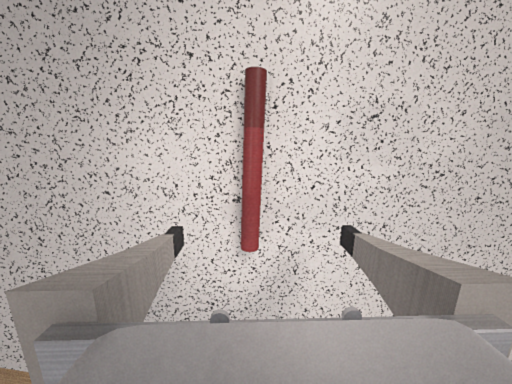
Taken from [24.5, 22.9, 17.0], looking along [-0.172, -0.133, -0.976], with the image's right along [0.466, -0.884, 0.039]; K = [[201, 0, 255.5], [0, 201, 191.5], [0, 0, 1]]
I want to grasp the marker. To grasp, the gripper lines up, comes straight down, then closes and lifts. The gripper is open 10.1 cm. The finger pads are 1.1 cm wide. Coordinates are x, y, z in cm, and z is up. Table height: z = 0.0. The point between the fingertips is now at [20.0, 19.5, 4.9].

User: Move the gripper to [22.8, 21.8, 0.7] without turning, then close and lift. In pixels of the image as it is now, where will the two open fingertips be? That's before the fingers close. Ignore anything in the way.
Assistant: [187, 172] and [312, 173]

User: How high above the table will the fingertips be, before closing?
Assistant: 0.7 cm

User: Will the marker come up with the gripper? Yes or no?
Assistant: Yes
